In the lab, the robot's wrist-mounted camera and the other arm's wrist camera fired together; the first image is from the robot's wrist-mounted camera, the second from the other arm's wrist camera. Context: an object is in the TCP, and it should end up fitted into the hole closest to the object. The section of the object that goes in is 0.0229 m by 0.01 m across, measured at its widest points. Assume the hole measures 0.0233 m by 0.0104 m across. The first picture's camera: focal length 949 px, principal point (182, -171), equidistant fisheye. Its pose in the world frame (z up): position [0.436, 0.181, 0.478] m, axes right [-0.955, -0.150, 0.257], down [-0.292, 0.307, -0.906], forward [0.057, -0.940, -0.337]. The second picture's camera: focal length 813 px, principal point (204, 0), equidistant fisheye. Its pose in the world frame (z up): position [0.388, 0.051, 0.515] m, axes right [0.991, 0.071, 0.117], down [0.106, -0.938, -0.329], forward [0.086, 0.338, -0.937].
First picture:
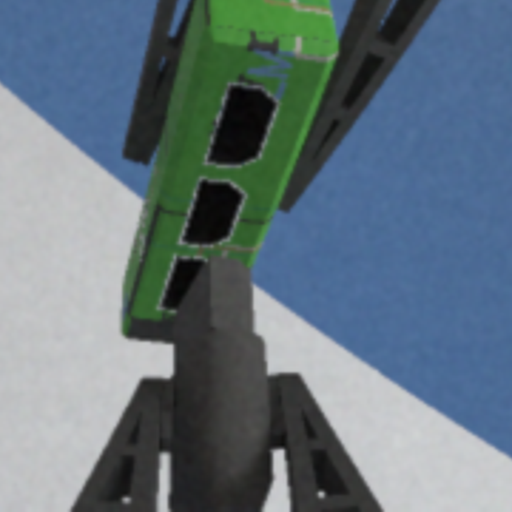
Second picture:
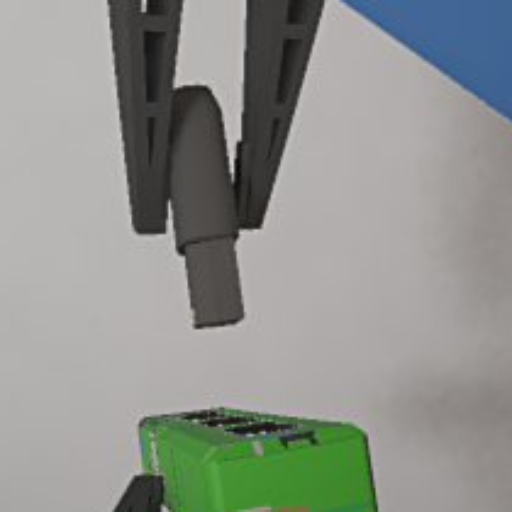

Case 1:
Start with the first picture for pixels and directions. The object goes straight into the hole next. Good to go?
No. Roll the object 7° counterclockwise, as seen from its tail end. Move the object 2.1 mm farther from the camera. Then guide it straight in.
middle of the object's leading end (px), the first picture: (214, 288)
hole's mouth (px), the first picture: (213, 214)
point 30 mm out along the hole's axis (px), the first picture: (216, 326)
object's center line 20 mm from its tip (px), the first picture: (216, 370)
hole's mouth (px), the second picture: (226, 421)
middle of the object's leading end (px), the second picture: (217, 325)
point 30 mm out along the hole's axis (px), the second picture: (208, 290)
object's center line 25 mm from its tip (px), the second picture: (203, 215)
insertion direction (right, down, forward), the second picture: [0.13, 0.89, -0.43]
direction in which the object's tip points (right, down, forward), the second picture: [0.13, 0.89, -0.43]
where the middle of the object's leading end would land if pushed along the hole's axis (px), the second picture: (230, 421)
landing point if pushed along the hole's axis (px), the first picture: (212, 209)
